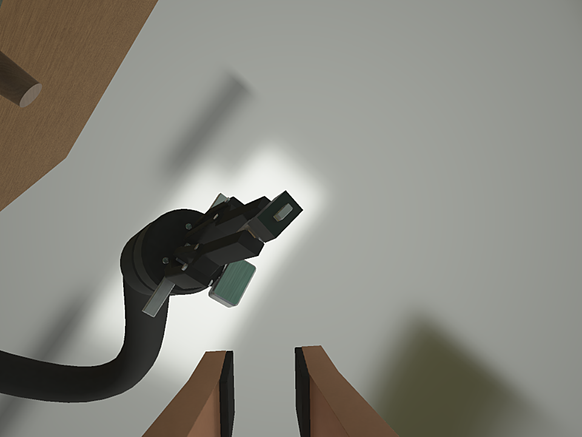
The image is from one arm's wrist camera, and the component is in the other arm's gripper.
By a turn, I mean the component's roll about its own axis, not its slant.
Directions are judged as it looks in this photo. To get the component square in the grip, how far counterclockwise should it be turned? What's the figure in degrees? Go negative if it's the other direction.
15
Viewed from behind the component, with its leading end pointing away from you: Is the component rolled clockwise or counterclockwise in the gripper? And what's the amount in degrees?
15° counterclockwise
